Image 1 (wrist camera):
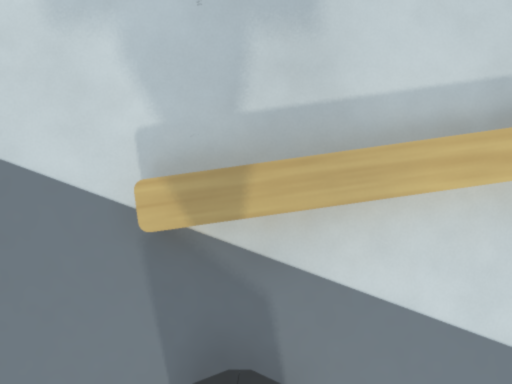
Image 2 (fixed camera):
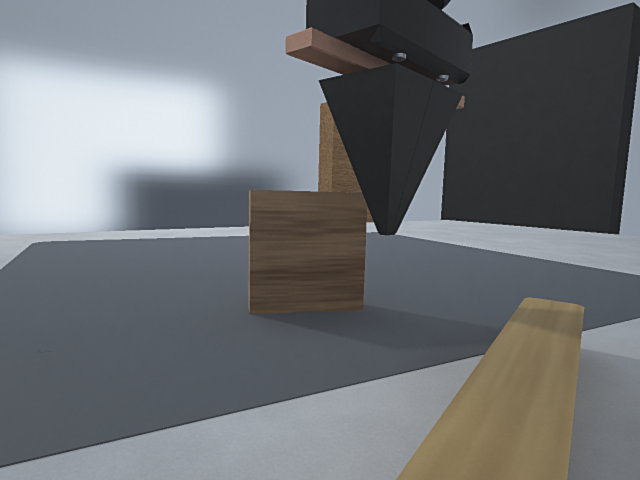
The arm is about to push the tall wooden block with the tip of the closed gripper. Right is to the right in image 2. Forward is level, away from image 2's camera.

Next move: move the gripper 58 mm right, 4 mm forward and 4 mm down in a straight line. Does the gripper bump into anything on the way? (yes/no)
no
